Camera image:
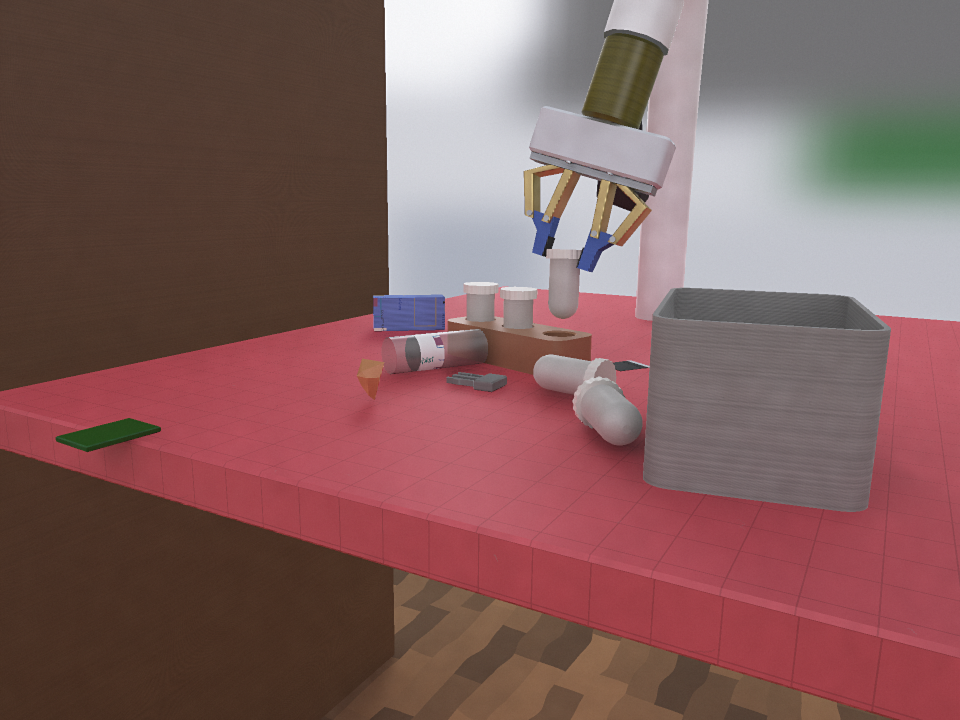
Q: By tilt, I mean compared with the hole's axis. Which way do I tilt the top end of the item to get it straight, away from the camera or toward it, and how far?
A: Toward the camera, 5 degrees

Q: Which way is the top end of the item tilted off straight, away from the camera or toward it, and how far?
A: Away from the camera, 5 degrees

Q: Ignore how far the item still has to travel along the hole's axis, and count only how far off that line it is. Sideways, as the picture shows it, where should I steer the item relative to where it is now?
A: Further left

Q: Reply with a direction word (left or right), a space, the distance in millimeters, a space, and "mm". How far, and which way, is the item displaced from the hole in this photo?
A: right 2.0 mm

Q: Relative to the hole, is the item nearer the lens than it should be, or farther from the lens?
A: Farther
